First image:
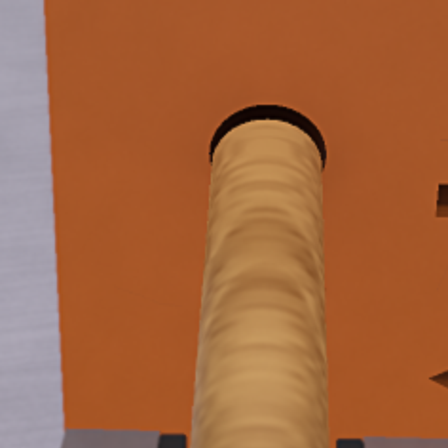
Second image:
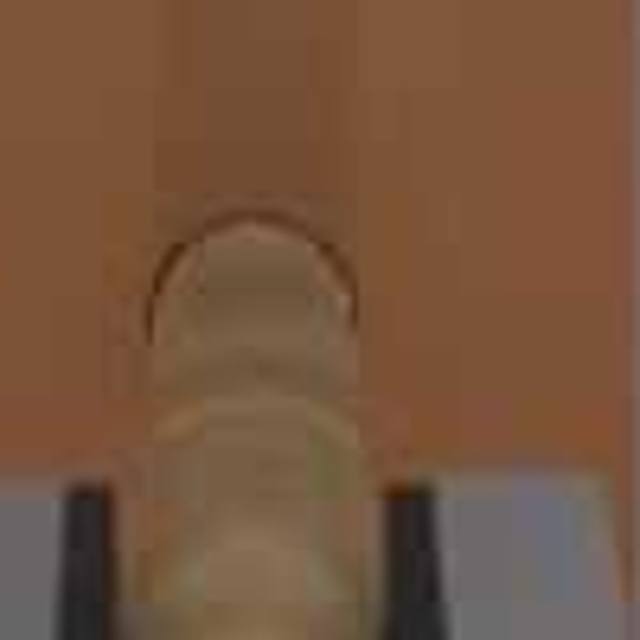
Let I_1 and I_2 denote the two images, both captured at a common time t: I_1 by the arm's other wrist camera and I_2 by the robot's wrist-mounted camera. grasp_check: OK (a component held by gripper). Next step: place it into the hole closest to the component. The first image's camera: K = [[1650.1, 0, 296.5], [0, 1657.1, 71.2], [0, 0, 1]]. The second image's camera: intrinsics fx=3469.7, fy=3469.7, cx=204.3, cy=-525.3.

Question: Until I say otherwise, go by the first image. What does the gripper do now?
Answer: It's lined up and straight, so push it straight in.
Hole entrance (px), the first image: (267, 154)
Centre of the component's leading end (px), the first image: (266, 166)
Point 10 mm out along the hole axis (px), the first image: (265, 233)
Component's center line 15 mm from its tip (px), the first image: (263, 293)
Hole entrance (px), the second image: (252, 317)
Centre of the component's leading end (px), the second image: (253, 319)
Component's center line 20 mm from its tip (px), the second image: (253, 486)
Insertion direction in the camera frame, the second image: [0.01, -0.06, 1.00]
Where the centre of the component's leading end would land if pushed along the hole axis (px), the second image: (253, 310)
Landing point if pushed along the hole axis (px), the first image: (267, 157)
